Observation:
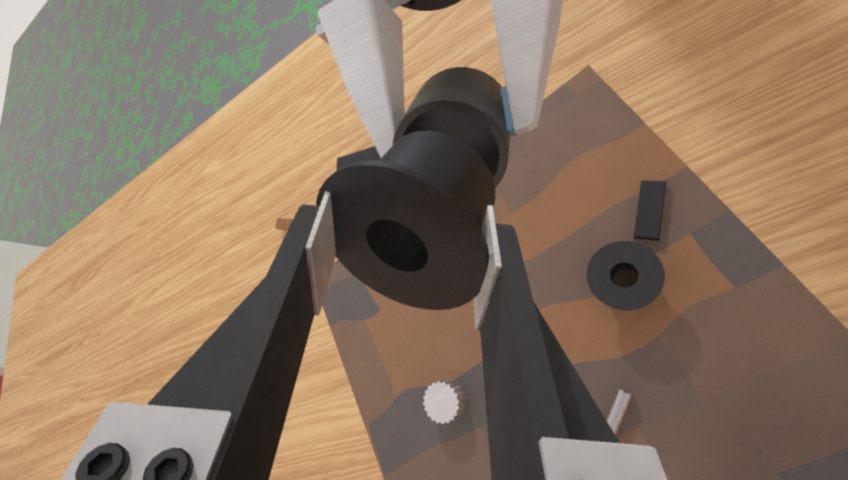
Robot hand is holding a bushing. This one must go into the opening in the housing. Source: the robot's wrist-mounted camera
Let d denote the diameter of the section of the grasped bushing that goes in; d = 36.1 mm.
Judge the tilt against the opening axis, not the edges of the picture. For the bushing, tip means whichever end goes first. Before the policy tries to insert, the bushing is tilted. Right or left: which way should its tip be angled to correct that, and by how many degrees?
Left, 10 degrees
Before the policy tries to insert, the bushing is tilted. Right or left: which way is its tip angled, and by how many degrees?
Right, 10 degrees
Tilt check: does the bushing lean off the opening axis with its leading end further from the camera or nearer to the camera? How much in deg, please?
Nearer, 7°
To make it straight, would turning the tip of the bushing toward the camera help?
No
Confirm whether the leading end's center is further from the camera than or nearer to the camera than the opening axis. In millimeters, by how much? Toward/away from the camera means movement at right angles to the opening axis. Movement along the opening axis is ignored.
Nearer, 8 mm
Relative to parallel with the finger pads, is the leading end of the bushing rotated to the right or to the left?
Right
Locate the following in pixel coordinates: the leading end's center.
(437, 185)
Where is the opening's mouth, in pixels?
(448, 157)
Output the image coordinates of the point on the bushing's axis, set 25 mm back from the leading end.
(402, 238)
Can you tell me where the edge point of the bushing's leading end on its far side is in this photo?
(425, 224)
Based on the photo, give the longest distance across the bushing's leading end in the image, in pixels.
119 px
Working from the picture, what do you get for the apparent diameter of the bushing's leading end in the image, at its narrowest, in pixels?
90 px
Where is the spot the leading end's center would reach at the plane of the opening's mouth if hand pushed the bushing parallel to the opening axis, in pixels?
(453, 138)
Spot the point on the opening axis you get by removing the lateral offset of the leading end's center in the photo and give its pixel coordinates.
(432, 205)
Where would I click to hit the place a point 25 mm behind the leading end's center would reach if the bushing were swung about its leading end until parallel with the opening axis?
(420, 236)
